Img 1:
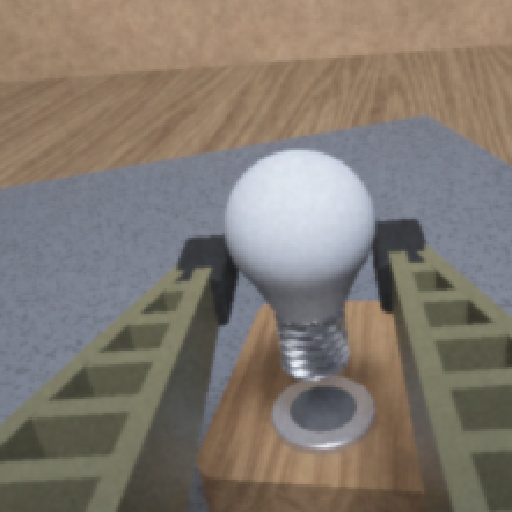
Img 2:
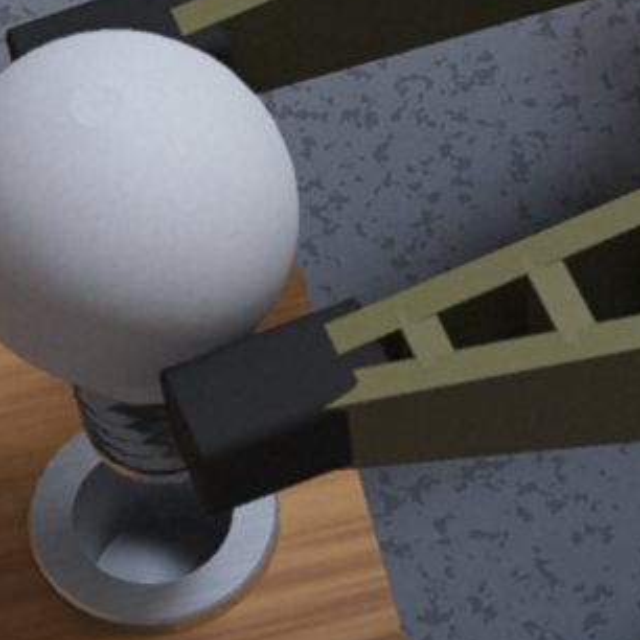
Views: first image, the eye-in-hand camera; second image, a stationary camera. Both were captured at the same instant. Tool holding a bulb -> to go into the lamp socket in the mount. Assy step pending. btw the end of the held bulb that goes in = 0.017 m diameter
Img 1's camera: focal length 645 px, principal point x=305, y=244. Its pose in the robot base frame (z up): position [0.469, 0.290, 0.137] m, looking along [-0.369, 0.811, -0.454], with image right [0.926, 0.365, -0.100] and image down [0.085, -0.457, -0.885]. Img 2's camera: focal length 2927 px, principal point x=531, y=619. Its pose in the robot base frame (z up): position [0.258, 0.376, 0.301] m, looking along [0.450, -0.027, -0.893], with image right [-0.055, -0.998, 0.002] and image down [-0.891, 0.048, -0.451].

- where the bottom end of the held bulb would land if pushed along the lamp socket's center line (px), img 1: x=322, y=417
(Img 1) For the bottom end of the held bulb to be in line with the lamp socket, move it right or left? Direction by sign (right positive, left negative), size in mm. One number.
0.5
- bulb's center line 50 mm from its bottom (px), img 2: x=102, y=126
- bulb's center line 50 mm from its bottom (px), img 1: x=293, y=169
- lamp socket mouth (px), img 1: x=323, y=407
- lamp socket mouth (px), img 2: x=153, y=511
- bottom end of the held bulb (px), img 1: x=315, y=360
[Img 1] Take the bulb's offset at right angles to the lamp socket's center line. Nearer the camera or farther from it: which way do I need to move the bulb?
Farther from it.
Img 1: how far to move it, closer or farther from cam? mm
farther, 3.4 mm
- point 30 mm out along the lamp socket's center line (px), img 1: x=312, y=312
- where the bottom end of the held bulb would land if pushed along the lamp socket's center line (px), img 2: x=183, y=502
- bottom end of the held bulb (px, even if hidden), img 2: x=164, y=417
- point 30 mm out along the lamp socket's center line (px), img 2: x=118, y=365
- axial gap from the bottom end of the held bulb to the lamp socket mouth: 18.1 mm
